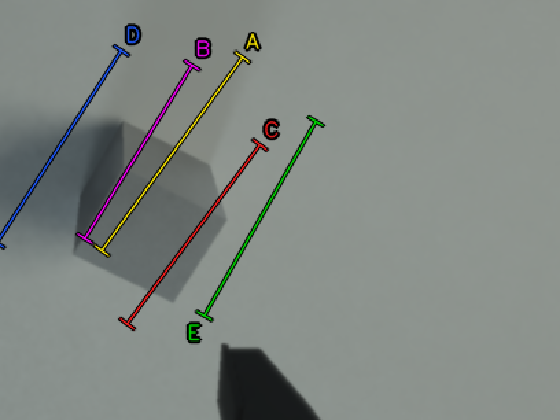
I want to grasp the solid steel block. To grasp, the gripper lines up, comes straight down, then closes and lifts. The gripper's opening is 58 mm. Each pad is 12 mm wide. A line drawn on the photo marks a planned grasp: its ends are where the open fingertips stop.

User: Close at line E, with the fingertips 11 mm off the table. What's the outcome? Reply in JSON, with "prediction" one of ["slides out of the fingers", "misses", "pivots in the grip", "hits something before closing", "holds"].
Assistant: {"prediction": "misses"}
